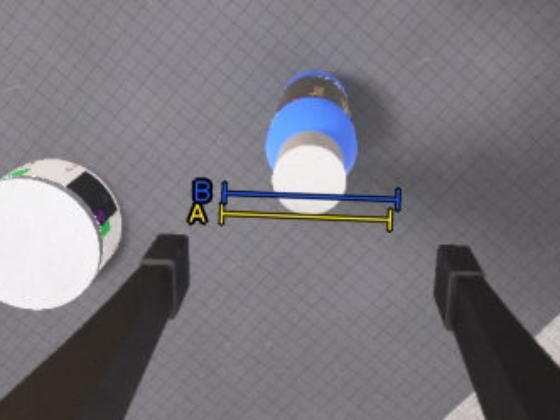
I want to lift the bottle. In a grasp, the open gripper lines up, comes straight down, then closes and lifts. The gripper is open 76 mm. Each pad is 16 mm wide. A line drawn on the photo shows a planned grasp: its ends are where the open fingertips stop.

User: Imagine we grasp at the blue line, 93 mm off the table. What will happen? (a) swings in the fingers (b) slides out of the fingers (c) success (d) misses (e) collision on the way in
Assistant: b
